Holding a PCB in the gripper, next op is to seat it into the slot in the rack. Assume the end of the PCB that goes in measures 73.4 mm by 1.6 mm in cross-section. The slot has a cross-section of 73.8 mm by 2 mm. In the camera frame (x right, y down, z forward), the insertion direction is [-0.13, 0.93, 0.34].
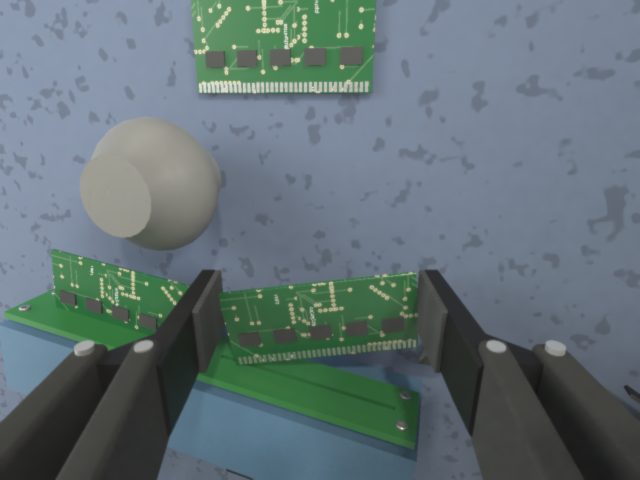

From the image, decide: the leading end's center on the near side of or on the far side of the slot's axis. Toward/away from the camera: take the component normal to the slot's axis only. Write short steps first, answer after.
Leading end at (326, 355), slot at (304, 380)
Gap along the axis ≈ 10.8 mm
Pushed straight in, it lands at (322, 377)
Its miss has a component of 6.9 px to the far side
Scale that way ≈ 1.6 px/mm
Offset = 6.9 / 1.6 = 4.3 mm
Answer: far side
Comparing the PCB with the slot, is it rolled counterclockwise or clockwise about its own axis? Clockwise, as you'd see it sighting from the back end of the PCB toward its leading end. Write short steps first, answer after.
Across its leading end, its midline runs from (240, 363) to (413, 346)
Matched to the slot, that would run from (247, 346) to (415, 364)
So it's rolled about 16° counterclockwise
Answer: counterclockwise
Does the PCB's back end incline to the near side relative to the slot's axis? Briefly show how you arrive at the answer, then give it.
If it were straight, the PCB would be seen about 55° from end-on
It's seen about 48° from end-on
Its back end leans 55 - 48 = 7° to the near side, so its leading end points to the far side
Answer: yes
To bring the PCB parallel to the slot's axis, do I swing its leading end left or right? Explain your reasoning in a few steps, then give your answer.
Leading end at (326, 355)
30 mm back along its center line: (317, 293)
If it were straight, that would be at (337, 288)
The difference has a component of 19.3 px left
At about 2.66 px/mm, that's 19.3 / 2.66 = 7.3 mm
Its back end leans asin(7.3 / 30) = 14° that way, so its leading end points right
Answer: left
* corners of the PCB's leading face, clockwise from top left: (241, 362), (413, 345), (414, 347), (240, 365)
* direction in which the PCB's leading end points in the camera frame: [0.12, 0.89, 0.44]
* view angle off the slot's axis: 51°
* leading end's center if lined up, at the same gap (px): (307, 358)
